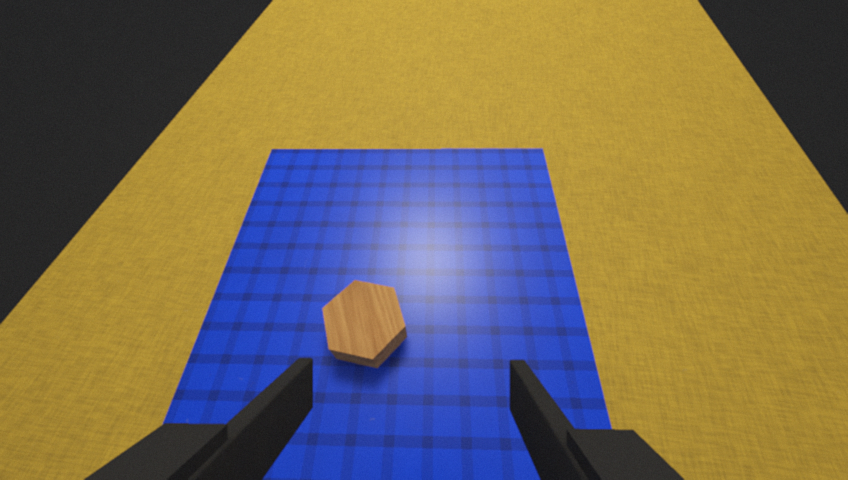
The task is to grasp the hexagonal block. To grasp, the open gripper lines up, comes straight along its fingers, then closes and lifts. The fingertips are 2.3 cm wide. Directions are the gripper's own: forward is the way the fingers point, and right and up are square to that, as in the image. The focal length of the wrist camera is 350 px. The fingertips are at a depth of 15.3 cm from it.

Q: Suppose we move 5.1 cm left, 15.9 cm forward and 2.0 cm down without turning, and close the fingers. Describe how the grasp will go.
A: It's held firmly, and lifts cleanly.
